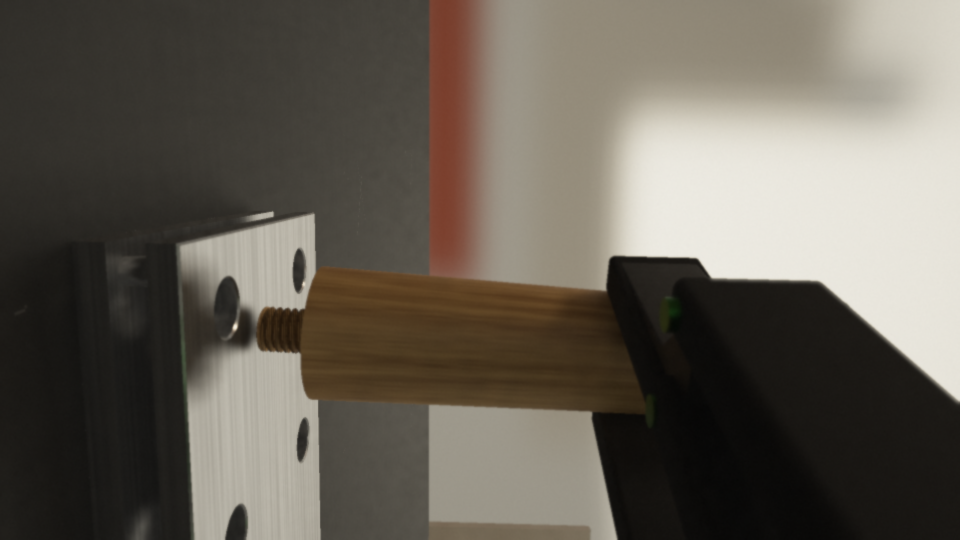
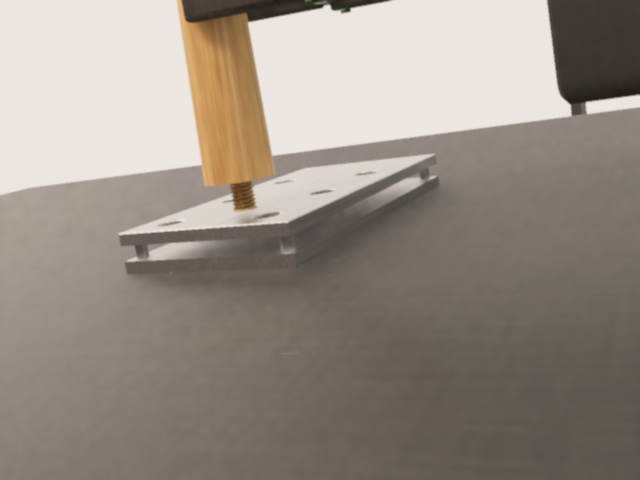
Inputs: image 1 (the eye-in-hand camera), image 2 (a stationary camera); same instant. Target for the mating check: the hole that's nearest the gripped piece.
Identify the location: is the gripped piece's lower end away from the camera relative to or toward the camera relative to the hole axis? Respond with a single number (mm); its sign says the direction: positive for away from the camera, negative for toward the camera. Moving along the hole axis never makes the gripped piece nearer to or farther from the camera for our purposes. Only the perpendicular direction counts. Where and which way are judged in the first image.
15.4
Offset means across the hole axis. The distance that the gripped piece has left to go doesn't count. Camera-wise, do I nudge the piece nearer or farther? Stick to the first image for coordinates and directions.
nearer
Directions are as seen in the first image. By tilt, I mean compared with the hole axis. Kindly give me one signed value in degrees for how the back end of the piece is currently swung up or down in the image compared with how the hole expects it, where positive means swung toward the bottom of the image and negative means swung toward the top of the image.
+2°
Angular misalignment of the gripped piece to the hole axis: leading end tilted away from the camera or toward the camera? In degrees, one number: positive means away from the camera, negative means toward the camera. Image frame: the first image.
-1
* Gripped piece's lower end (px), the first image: (263, 328)
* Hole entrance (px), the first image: (227, 307)
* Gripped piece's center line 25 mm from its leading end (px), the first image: (380, 336)
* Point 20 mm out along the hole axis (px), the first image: (332, 310)
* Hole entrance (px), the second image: (266, 215)
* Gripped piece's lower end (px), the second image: (245, 209)
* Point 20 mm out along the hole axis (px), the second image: (256, 163)
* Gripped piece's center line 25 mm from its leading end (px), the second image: (234, 146)
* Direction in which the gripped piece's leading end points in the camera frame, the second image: [0.15, 0.98, 0.15]
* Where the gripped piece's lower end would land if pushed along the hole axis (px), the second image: (246, 213)
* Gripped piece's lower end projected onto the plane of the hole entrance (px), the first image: (255, 328)
